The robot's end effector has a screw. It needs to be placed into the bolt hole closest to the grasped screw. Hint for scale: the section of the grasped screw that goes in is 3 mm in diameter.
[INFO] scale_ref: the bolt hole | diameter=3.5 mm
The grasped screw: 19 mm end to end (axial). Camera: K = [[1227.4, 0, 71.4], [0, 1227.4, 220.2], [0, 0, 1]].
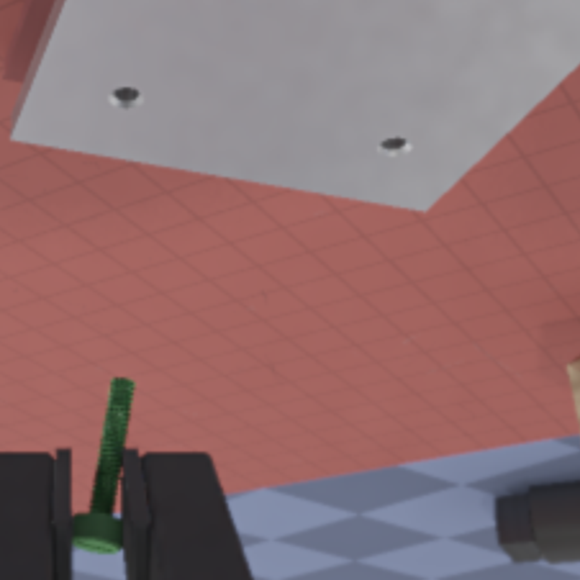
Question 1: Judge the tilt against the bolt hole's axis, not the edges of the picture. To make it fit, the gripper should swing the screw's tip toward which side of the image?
Left

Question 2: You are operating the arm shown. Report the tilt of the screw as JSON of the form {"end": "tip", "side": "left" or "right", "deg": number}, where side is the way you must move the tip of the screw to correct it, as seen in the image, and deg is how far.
{"end": "tip", "side": "left", "deg": 8.1}

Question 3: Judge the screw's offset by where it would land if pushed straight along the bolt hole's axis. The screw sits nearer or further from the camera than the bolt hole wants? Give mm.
Nearer, 6.1 mm.

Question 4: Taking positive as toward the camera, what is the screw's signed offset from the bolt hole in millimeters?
+6.1 mm
